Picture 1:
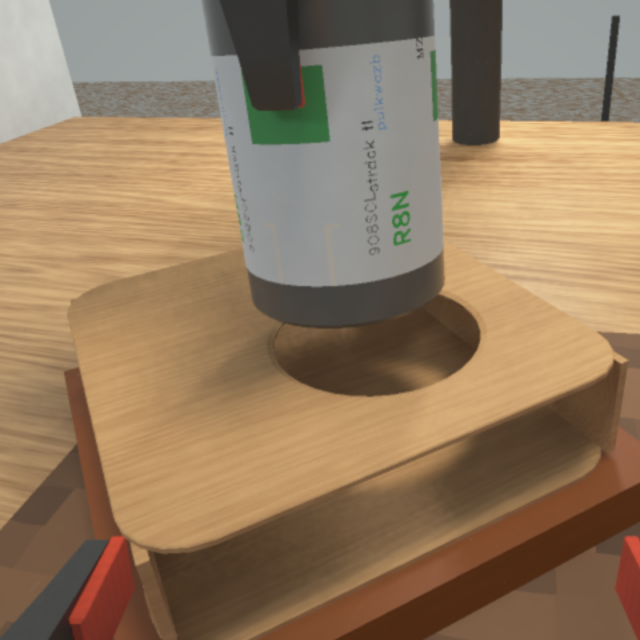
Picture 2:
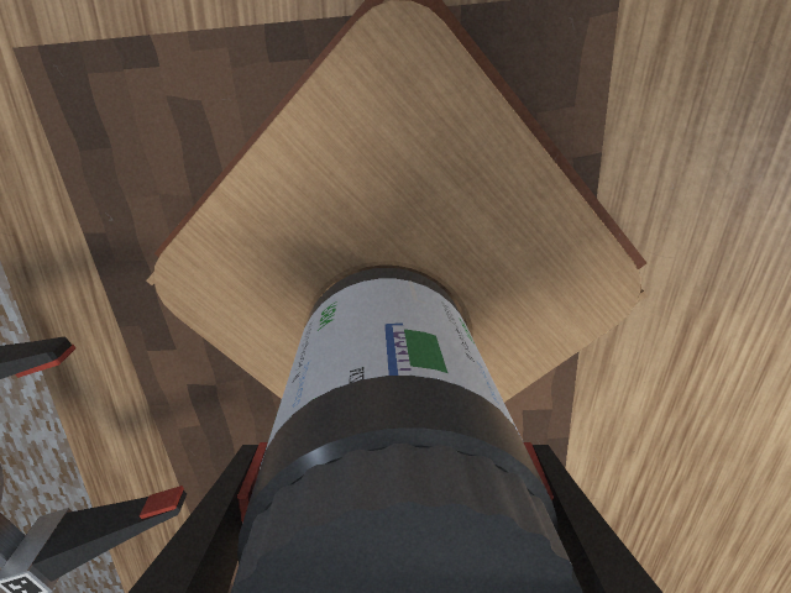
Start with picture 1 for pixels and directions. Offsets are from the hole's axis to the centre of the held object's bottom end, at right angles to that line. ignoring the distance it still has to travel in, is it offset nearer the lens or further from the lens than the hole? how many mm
further from the lens, 2 mm
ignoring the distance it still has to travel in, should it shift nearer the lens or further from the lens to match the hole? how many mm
nearer the lens, 2 mm
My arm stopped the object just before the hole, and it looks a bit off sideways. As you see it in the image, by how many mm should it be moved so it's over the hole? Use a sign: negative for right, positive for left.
-8 mm
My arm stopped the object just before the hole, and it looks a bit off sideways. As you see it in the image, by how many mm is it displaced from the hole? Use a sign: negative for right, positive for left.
+8 mm
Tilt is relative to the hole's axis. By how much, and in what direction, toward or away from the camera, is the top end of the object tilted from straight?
6° away from the camera
